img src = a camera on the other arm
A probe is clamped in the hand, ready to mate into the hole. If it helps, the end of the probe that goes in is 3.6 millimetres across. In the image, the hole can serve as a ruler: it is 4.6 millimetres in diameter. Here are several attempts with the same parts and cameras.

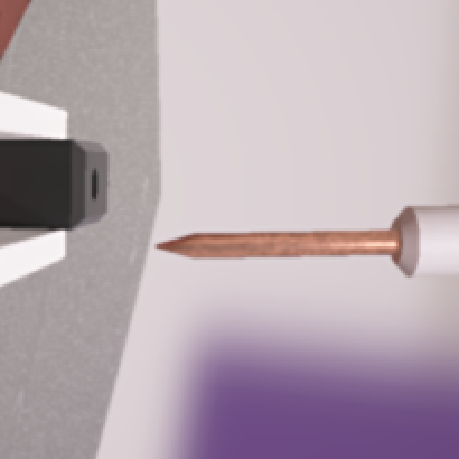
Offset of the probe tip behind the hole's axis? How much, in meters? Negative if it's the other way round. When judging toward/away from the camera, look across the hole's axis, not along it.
0.000
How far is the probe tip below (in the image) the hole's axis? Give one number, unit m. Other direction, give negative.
0.009
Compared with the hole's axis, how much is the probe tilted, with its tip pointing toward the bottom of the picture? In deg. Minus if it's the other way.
2.1
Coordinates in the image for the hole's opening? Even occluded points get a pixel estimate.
[94, 184]
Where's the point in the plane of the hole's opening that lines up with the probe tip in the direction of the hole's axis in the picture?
[92, 244]

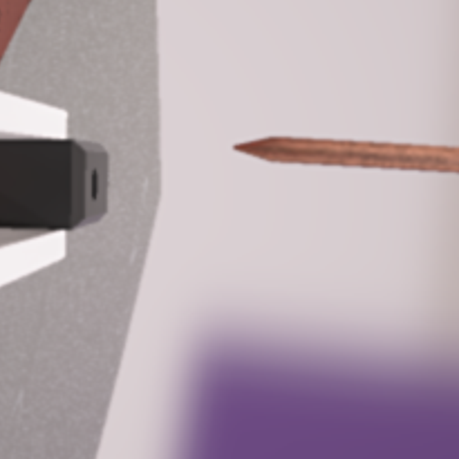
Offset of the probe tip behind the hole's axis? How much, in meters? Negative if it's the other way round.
0.000
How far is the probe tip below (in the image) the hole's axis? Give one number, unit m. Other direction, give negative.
-0.006
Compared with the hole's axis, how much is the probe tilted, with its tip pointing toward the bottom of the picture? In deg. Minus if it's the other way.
-2.1
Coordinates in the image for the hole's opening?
[94, 184]
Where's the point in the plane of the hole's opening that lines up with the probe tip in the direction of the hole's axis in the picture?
[94, 145]

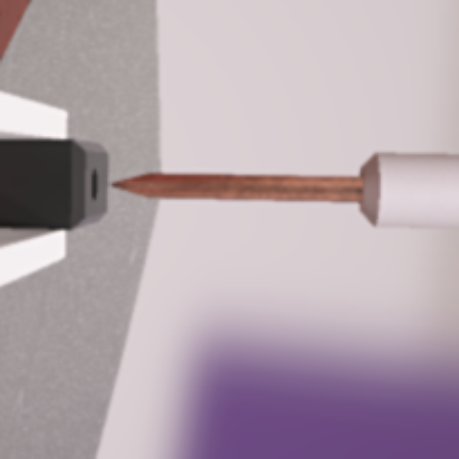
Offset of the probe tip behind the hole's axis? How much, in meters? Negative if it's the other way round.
0.000
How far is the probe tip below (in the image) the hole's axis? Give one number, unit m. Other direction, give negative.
0.000
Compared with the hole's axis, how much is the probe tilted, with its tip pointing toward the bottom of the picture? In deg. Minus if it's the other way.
0.0
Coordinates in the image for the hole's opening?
[94, 184]
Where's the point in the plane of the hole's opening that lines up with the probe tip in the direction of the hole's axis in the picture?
[94, 184]

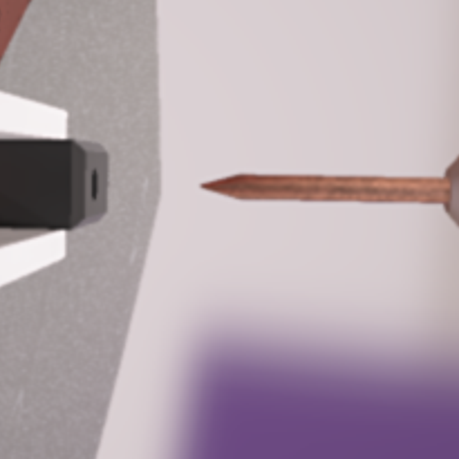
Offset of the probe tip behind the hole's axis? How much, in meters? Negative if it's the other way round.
0.000
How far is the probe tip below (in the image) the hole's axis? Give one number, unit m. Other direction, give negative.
0.000
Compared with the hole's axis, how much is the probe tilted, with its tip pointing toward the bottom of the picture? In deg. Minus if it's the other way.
0.1
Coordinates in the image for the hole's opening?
[94, 184]
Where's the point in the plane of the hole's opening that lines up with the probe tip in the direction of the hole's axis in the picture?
[95, 184]

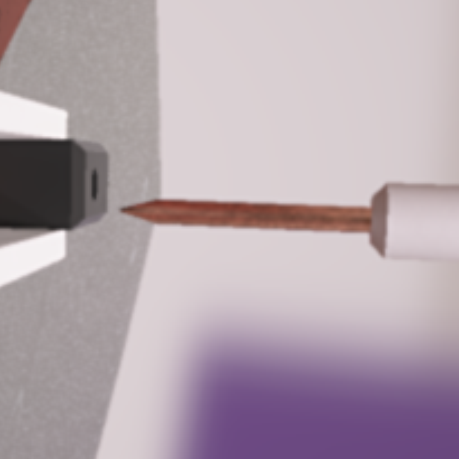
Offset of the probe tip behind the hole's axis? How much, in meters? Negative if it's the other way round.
0.001
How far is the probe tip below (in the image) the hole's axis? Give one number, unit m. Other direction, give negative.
0.004
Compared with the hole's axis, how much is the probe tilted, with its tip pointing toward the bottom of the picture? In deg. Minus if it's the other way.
-1.0
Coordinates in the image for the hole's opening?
[94, 184]
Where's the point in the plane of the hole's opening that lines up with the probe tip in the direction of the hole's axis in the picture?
[94, 209]

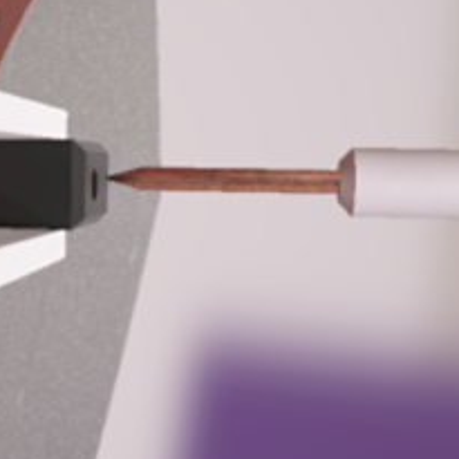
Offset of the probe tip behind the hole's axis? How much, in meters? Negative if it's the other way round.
0.009
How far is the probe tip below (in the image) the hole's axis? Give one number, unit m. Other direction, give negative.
-0.001
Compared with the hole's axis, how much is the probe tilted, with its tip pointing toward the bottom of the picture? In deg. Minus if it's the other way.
0.0
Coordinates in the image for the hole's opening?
[94, 184]
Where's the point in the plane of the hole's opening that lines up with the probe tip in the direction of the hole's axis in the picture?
[105, 178]

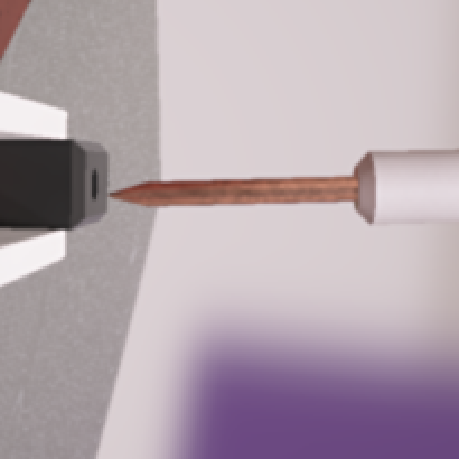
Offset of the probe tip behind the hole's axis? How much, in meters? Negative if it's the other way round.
0.000
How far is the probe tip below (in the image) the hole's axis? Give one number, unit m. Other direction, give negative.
0.001
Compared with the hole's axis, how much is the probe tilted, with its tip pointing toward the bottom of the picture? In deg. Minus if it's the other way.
2.6
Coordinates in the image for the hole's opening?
[94, 184]
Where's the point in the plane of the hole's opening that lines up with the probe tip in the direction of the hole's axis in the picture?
[94, 195]

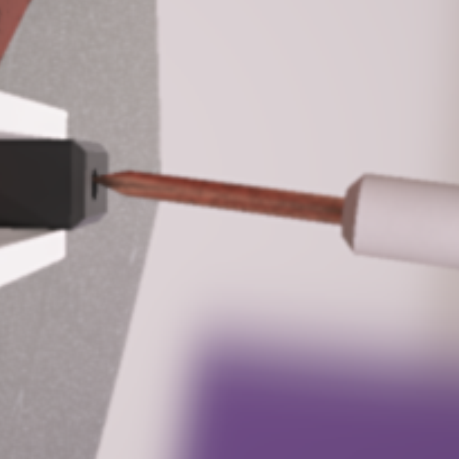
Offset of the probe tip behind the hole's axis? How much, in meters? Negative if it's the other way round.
-0.003
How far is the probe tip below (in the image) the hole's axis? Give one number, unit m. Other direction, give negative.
-0.001
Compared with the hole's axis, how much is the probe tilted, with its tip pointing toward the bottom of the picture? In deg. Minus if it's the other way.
-5.9
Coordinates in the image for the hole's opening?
[94, 184]
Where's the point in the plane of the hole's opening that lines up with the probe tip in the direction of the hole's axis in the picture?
[90, 178]
